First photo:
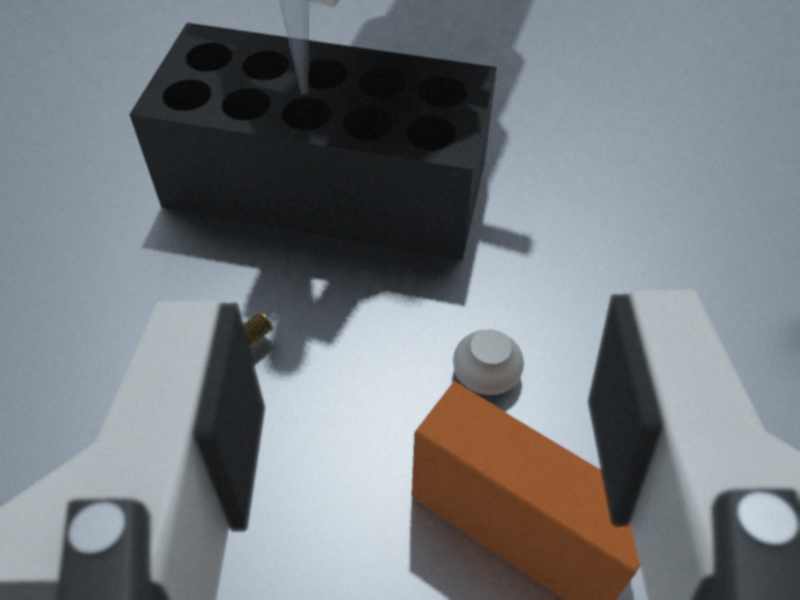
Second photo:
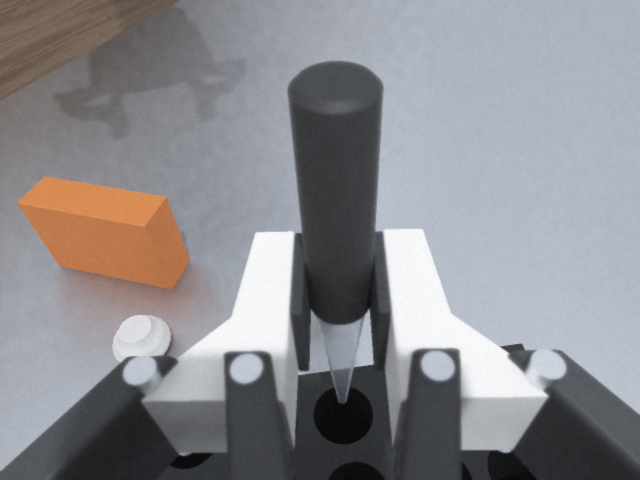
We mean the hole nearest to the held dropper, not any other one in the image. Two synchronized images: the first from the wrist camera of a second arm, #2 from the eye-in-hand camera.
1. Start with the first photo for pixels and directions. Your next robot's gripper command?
It's lined up and straight, so guide it straight in.
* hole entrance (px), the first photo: [306, 113]
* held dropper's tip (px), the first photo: [304, 92]
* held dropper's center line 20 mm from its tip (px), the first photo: [298, 40]
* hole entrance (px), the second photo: [343, 414]
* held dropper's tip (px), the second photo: [342, 399]
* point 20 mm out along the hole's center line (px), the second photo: [342, 380]
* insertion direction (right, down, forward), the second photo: [0.04, 0.69, 0.72]
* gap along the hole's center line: 8.9 mm
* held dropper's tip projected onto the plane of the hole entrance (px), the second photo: [342, 413]
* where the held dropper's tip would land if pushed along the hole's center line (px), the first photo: [306, 113]

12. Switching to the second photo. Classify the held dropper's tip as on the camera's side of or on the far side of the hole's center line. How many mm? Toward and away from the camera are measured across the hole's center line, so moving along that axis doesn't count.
0.1 mm to the far side

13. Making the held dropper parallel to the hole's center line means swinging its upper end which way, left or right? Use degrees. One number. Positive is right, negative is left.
0
